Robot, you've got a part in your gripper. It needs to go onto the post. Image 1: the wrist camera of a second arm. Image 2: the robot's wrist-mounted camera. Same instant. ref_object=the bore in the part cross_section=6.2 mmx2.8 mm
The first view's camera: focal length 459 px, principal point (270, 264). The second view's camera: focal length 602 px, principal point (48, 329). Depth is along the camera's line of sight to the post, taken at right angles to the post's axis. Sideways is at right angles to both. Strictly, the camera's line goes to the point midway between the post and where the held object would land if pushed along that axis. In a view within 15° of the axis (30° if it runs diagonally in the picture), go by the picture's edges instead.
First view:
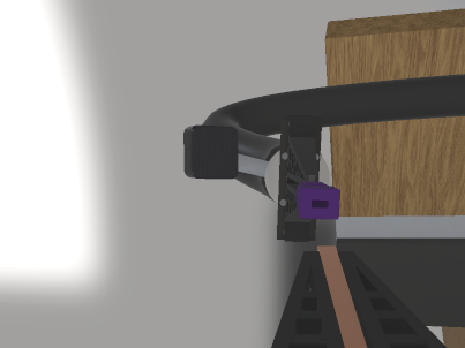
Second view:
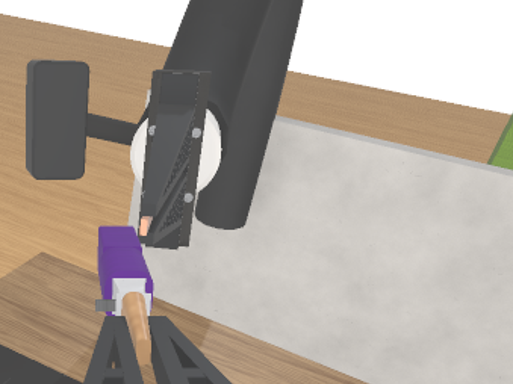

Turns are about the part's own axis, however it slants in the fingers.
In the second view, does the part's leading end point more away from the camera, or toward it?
away
